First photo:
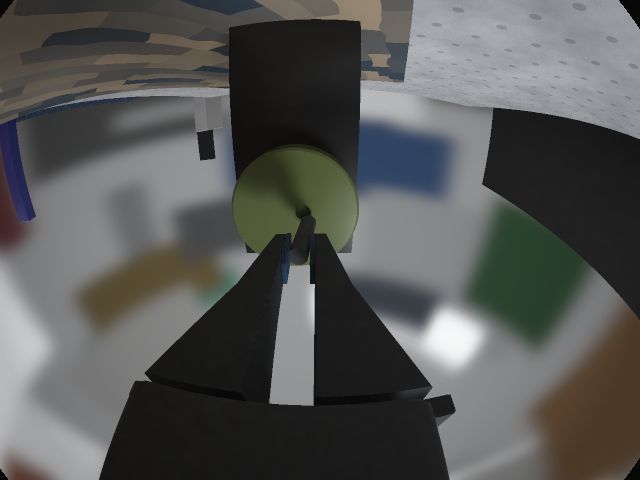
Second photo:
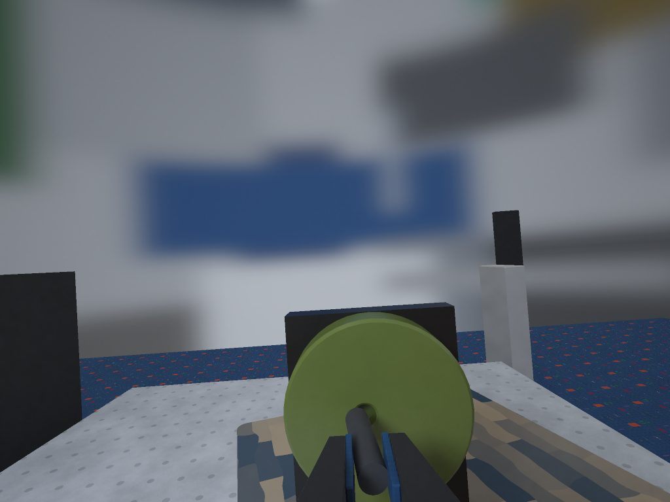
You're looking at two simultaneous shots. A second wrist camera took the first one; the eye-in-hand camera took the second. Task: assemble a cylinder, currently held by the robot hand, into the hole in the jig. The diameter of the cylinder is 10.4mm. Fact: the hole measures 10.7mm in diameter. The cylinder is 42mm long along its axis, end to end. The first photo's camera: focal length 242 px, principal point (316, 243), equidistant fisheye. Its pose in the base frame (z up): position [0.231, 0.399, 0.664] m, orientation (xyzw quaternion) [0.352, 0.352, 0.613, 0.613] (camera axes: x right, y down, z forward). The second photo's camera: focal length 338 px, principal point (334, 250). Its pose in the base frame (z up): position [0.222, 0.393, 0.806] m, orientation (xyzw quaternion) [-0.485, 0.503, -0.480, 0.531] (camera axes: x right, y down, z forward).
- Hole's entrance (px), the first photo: (302, 213)
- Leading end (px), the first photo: (308, 222)
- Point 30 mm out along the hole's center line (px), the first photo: (300, 233)
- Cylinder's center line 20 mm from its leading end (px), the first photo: (304, 236)
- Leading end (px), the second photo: (356, 419)
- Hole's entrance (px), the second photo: (365, 416)
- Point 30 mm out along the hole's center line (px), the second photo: (369, 452)
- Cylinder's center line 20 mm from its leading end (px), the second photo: (363, 443)
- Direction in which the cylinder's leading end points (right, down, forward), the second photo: [-0.07, 0.03, 1.00]
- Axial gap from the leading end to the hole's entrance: 8.7 mm
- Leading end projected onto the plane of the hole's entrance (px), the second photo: (356, 410)
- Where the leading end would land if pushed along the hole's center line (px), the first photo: (308, 217)
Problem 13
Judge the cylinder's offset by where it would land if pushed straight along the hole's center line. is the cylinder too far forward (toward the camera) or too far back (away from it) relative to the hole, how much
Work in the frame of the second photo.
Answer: too far forward, 3.2 mm
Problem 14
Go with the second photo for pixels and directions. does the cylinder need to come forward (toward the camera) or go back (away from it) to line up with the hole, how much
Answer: back, 3.2 mm
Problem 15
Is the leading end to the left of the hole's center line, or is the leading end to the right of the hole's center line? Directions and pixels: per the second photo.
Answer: Left
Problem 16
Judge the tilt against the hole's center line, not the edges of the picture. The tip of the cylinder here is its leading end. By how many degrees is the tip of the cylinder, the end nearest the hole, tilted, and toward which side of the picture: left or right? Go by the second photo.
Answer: 6° to the left
